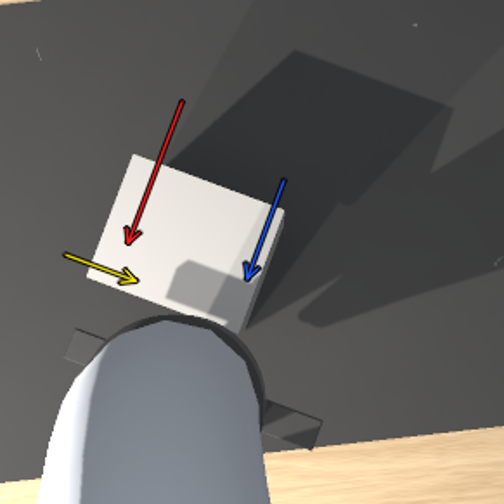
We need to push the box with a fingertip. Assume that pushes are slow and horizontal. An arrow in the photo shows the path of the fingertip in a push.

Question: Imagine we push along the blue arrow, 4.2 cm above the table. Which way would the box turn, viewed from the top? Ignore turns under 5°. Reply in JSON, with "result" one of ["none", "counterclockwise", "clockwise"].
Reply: {"result": "clockwise"}
